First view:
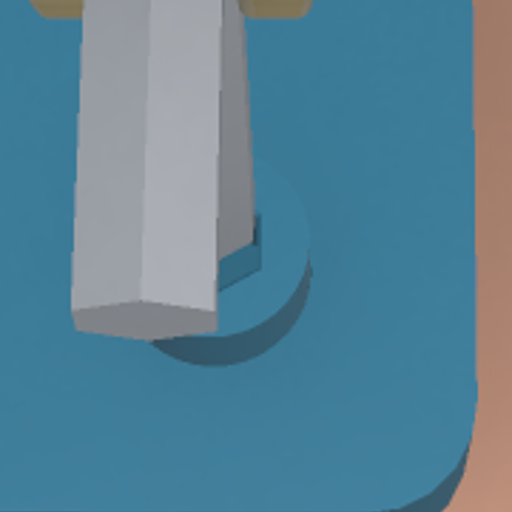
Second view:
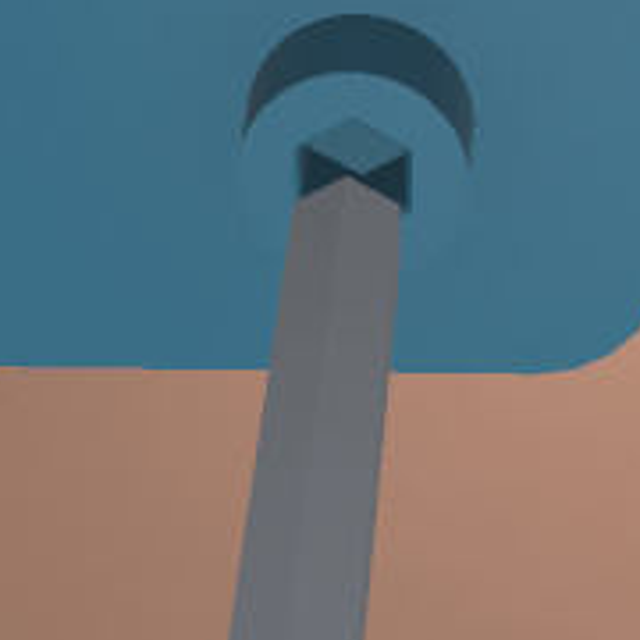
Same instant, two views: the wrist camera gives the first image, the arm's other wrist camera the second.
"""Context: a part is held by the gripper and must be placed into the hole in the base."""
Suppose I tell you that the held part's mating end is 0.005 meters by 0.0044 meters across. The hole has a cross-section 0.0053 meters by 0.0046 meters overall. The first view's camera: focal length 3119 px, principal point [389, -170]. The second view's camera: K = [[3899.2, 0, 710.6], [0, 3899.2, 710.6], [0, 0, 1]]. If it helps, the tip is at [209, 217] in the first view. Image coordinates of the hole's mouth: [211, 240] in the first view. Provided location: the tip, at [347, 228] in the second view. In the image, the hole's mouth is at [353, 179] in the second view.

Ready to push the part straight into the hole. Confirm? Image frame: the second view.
Yes. It's lined up and straight, so push it straight in.
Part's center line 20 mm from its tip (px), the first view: [195, 88]
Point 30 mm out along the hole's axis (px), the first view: [189, 44]
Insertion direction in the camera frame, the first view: [-0.02, 0.39, 0.92]
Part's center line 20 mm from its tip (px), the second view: [318, 465]
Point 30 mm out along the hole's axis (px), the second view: [308, 538]
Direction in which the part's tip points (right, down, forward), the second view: [-0.02, -0.55, 0.84]
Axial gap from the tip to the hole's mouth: 4.5 mm
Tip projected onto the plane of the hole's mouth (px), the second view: [353, 181]
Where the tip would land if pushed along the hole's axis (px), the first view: [212, 242]
